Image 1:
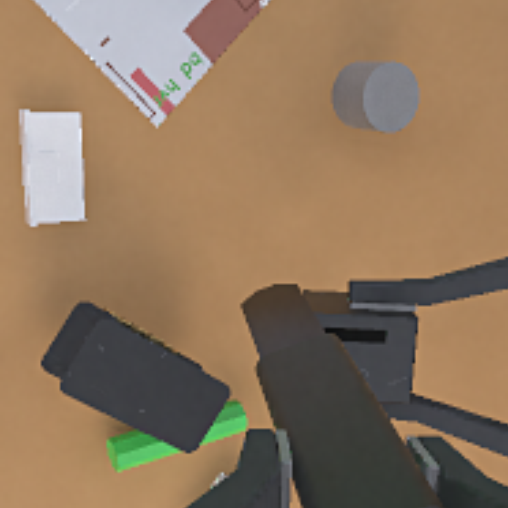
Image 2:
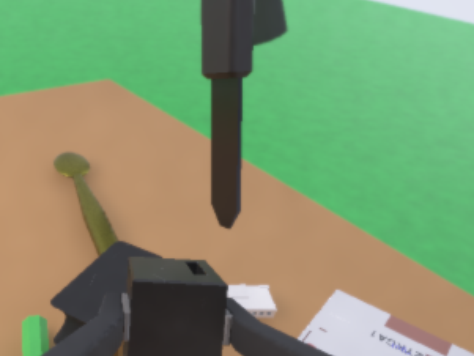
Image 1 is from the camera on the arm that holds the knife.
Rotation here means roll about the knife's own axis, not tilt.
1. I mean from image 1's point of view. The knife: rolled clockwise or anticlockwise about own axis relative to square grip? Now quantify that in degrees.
21 degrees anticlockwise

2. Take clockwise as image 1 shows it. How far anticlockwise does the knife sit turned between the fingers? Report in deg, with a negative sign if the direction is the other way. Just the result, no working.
21
